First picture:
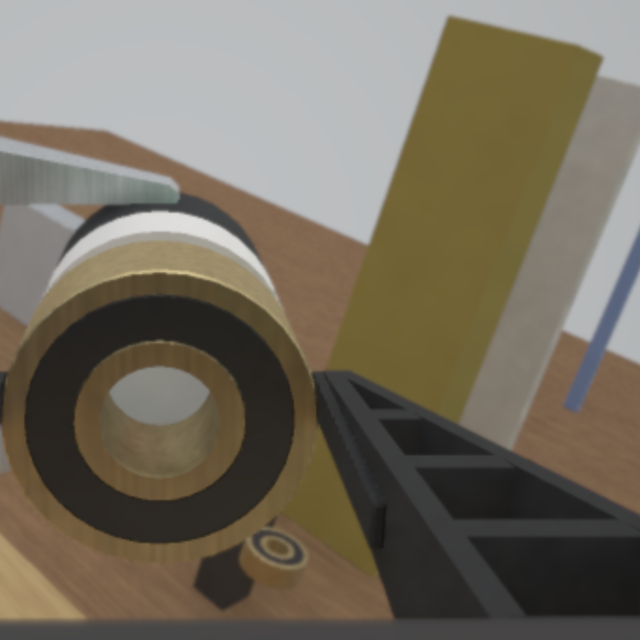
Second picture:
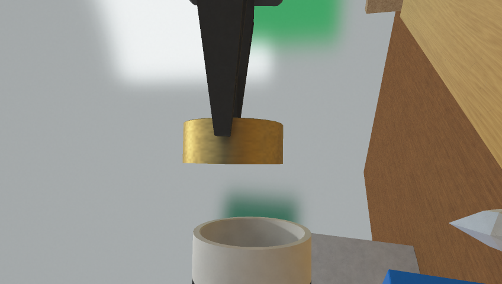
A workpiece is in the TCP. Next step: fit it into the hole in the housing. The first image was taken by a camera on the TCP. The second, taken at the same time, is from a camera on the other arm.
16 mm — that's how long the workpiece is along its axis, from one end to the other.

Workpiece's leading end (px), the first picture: [159, 376]
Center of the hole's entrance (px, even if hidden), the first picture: [160, 360]
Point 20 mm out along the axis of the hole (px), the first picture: [160, 405]
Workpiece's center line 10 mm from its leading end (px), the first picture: [159, 403]
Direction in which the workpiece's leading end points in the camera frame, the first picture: [0.00, -0.23, 0.97]
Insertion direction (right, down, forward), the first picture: [0.00, -0.23, 0.97]
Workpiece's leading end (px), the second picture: [233, 163]
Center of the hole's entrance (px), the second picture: [251, 229]
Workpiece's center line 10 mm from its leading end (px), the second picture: [233, 139]
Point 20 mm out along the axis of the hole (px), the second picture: [252, 181]
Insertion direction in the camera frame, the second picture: [-0.01, 1.00, -0.05]
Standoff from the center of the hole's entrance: 27.6 mm
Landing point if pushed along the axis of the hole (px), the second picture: [232, 229]
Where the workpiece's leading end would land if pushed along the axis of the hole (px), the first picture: [159, 317]
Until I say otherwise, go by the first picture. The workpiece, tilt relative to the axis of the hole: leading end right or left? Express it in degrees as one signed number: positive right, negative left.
-0.2
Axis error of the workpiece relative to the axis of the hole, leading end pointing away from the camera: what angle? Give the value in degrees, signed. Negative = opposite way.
0.0
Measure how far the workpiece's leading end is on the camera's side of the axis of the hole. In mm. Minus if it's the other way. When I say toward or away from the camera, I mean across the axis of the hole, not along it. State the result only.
+8.2
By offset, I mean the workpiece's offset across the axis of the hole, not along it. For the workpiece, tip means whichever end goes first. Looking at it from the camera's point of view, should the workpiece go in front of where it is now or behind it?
behind
